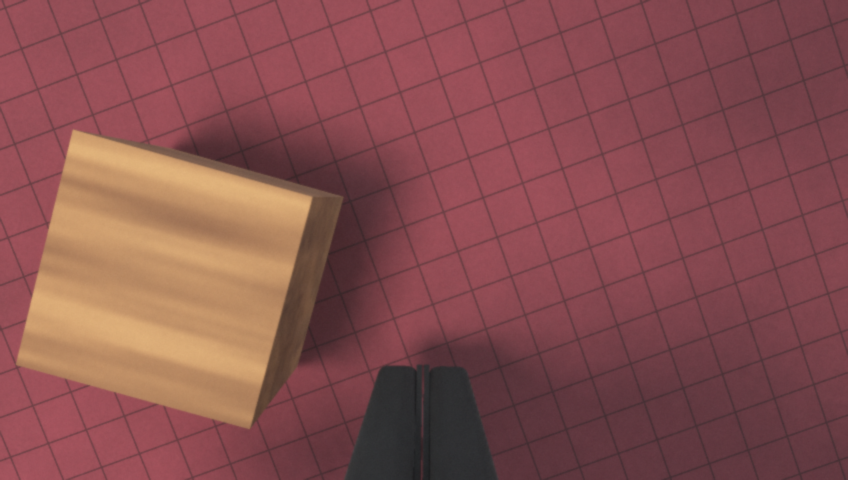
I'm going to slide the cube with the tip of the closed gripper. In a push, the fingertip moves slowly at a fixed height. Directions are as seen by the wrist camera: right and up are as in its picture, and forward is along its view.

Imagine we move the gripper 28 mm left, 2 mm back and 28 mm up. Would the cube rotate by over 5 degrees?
Yes
